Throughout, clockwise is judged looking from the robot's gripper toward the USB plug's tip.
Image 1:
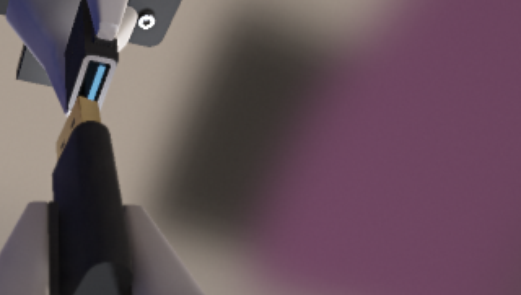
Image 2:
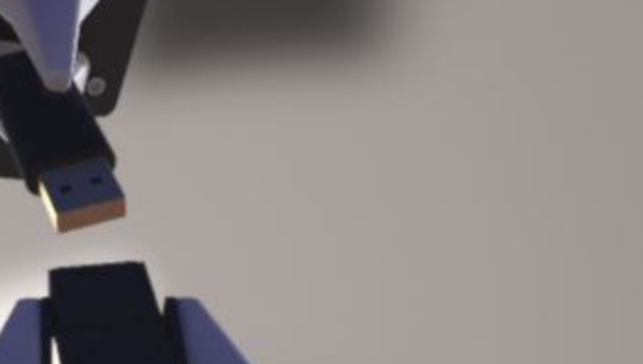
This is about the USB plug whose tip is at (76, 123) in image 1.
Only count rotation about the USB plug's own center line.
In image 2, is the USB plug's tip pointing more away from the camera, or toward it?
Toward
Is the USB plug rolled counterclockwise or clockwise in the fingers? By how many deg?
19 deg clockwise
